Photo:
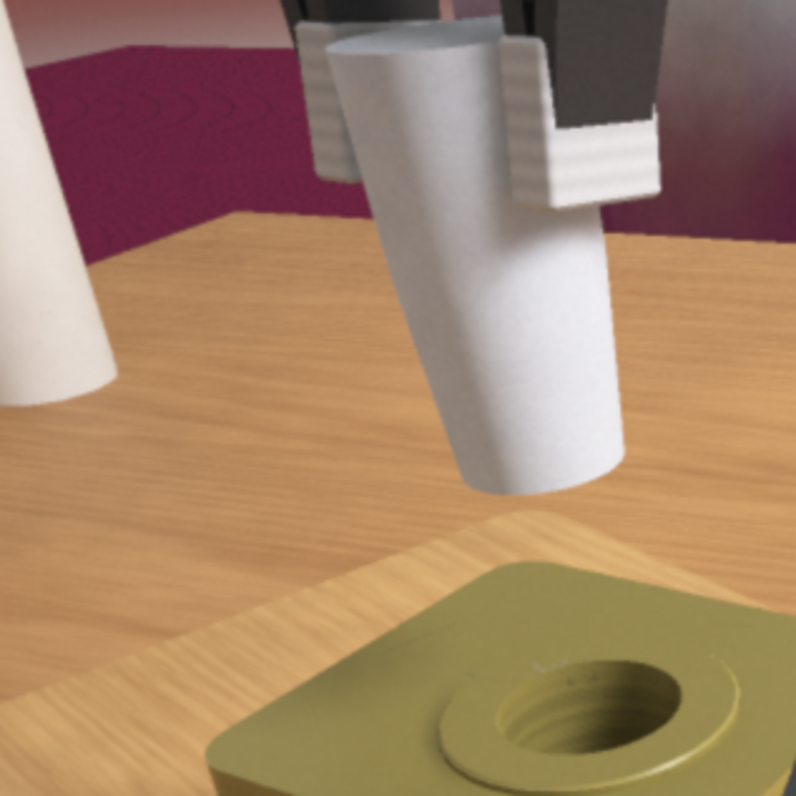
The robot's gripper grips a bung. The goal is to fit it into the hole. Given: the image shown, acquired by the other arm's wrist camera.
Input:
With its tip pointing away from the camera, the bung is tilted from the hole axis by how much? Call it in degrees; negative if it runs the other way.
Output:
-1

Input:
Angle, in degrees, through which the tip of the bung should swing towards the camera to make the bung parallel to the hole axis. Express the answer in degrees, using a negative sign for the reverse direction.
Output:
-1

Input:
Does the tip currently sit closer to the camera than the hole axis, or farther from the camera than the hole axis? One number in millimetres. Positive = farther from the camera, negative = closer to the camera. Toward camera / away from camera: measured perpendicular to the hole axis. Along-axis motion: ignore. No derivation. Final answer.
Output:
2

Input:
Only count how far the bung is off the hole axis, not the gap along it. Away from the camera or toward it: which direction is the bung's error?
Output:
Away from the camera.

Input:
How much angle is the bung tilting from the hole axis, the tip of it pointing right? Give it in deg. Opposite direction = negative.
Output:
2

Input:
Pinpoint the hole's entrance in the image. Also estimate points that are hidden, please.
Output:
(589, 705)

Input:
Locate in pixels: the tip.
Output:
(543, 463)

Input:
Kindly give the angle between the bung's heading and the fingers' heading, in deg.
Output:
8

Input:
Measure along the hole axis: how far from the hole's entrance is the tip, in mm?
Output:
30 mm

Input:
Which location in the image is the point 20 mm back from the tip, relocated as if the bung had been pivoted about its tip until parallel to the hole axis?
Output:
(511, 283)

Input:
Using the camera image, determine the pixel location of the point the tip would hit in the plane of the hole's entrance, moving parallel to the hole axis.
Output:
(585, 699)
